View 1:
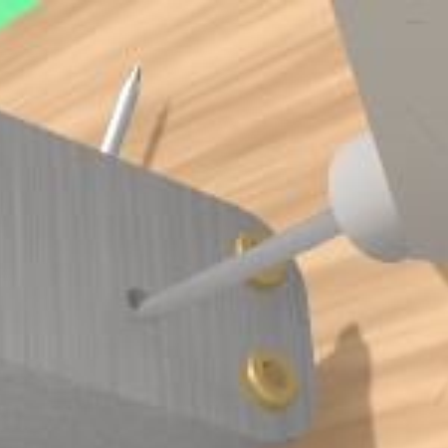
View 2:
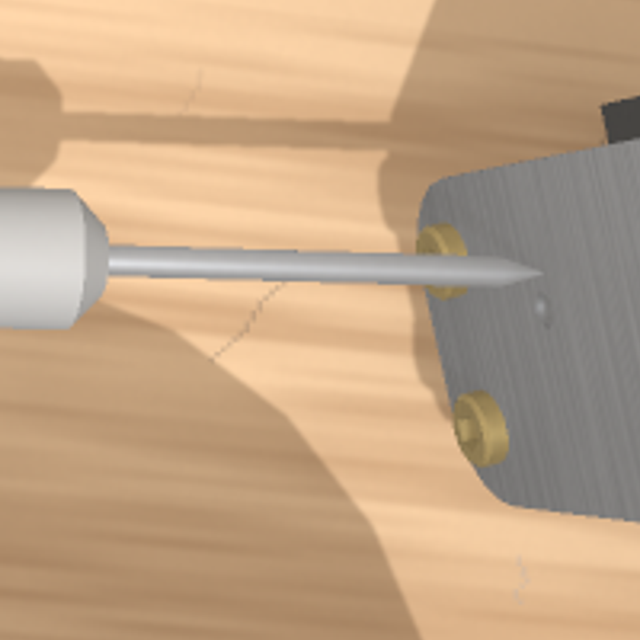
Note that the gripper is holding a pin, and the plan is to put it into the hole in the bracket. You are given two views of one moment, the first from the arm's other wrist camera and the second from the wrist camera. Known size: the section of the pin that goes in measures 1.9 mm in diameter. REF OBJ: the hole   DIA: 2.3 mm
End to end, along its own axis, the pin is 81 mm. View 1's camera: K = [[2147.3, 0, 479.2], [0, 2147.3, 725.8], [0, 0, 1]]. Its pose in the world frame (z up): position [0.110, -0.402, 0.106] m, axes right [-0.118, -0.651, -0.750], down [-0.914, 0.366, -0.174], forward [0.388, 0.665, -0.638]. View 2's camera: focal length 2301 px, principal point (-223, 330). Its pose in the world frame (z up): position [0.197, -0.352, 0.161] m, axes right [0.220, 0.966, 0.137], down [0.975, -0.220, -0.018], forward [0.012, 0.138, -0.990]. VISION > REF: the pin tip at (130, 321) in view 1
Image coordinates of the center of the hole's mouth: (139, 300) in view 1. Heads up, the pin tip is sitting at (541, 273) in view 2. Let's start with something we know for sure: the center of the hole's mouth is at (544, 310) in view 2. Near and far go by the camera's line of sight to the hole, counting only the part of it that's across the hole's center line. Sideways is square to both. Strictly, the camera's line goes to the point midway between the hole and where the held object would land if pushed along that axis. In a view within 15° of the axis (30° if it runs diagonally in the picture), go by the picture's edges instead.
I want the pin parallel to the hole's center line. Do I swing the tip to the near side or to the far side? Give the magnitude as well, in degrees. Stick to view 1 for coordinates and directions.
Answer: near side, 11°
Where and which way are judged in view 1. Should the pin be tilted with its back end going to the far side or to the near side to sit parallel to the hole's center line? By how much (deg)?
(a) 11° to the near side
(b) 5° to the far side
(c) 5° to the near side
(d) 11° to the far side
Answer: d
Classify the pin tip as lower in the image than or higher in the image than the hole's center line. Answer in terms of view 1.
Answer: lower
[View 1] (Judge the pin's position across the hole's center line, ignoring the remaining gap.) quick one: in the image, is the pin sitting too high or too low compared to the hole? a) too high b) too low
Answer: b
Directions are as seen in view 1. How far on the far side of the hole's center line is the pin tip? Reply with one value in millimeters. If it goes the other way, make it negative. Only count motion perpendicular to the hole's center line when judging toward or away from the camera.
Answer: -3
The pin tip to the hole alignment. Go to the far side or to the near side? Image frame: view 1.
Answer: far side
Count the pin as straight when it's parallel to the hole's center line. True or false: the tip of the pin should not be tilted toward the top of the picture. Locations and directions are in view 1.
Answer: True
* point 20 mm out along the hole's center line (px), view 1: (291, 162)
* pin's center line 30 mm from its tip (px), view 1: (376, 201)
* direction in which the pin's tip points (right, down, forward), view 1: [-0.67, 0.13, 0.73]
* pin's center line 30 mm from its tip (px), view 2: (70, 259)
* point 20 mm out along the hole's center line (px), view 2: (244, 381)
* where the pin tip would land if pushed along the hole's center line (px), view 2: (544, 272)
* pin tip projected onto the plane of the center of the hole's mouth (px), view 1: (129, 322)
